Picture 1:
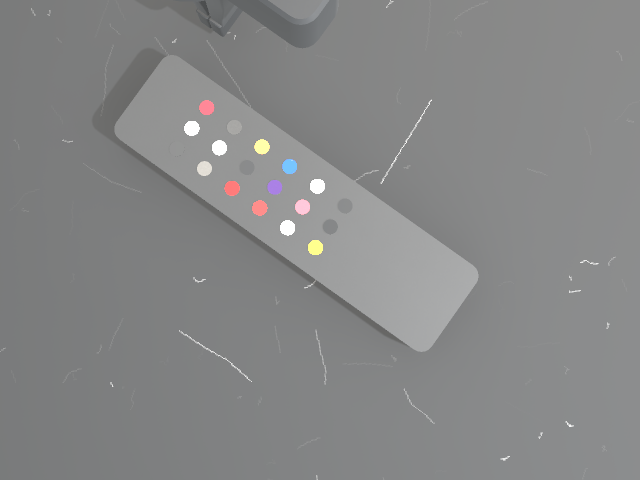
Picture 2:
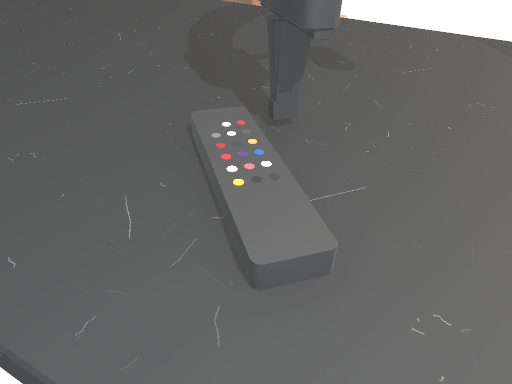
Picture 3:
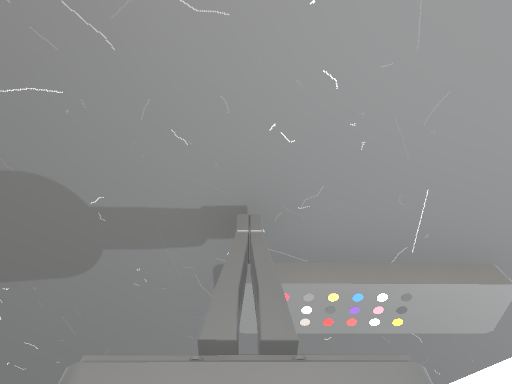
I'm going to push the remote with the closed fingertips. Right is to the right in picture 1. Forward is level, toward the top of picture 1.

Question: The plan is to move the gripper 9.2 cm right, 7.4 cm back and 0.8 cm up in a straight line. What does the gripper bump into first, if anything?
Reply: Nothing
